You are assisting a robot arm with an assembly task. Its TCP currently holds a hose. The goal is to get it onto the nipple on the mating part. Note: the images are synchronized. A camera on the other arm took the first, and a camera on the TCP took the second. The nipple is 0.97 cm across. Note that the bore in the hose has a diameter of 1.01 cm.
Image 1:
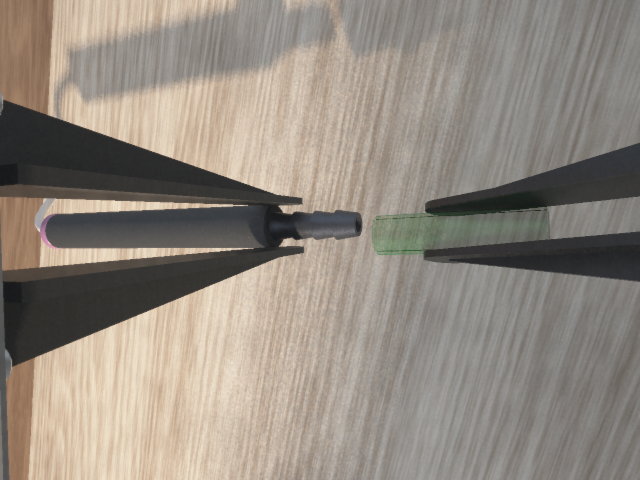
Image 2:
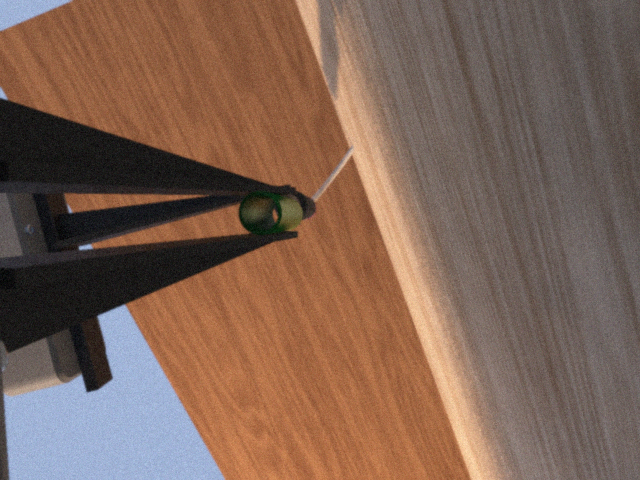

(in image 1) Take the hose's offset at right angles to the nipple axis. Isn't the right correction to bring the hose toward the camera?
Yes

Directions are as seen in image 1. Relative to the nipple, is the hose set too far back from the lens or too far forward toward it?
Too far back from the lens, 0.6 mm.

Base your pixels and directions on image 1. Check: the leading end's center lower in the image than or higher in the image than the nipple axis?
Lower

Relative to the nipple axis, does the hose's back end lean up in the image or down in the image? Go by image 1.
Up

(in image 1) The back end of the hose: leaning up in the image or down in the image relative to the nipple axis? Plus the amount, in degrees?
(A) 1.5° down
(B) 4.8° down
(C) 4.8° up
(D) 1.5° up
D

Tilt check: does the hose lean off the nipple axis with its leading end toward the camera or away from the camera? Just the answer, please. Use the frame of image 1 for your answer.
Away

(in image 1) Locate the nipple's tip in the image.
(358, 224)

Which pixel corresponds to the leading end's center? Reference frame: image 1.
(378, 235)

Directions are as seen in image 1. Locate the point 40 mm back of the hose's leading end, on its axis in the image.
(517, 229)

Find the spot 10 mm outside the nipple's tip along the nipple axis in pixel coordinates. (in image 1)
(389, 223)

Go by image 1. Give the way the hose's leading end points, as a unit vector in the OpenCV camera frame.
[-0.88, 0.04, 0.47]

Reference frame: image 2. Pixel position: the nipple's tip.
(284, 205)

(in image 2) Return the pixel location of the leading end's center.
(286, 214)

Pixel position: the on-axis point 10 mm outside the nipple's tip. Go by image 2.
(281, 205)

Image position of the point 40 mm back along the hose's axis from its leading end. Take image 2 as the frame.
(265, 213)

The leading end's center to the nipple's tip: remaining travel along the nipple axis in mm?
6.2 mm

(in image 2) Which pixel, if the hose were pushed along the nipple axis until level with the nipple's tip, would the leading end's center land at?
(287, 214)

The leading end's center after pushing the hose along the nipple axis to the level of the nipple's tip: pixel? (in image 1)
(359, 235)
